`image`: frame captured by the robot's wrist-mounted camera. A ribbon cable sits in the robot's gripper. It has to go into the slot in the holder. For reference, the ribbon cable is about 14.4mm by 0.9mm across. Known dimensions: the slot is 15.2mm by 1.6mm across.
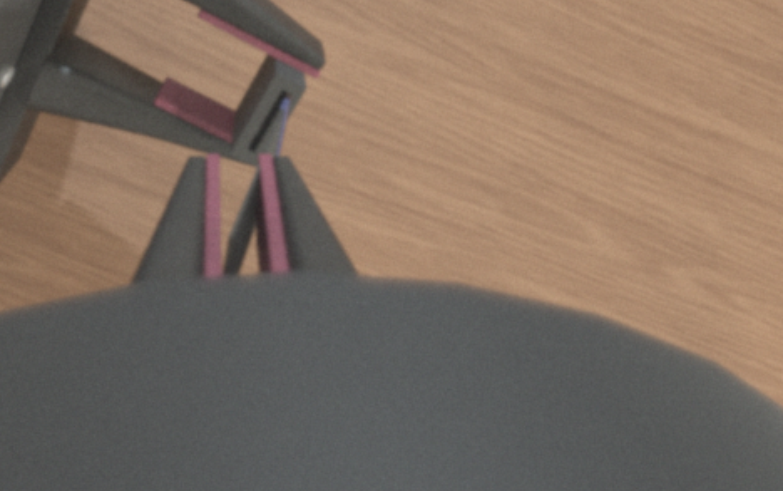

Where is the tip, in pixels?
(283, 128)
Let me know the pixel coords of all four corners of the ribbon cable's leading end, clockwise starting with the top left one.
(287, 92), (292, 93), (278, 164), (274, 163)
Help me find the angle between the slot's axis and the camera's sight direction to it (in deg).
23.7
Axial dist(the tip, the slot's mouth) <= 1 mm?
no
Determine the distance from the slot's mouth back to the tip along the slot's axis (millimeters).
11
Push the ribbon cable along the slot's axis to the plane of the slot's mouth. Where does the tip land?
(282, 105)
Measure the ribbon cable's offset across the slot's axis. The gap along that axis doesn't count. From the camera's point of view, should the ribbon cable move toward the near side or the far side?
Toward the far side.
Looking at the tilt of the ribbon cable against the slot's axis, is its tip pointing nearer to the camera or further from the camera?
further
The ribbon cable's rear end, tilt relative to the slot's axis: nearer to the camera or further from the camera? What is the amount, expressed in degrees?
5.0° nearer
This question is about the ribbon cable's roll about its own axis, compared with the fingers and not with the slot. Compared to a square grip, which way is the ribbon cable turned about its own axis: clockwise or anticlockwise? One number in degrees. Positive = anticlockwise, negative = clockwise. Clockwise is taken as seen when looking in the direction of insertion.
-8.2
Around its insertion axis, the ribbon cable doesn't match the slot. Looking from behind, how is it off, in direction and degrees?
Counter-clockwise by 18.8°
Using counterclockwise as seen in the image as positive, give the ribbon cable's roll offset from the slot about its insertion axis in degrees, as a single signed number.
18.8
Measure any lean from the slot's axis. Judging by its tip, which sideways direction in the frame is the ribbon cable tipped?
Right
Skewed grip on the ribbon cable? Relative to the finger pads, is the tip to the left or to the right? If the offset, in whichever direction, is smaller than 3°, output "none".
right
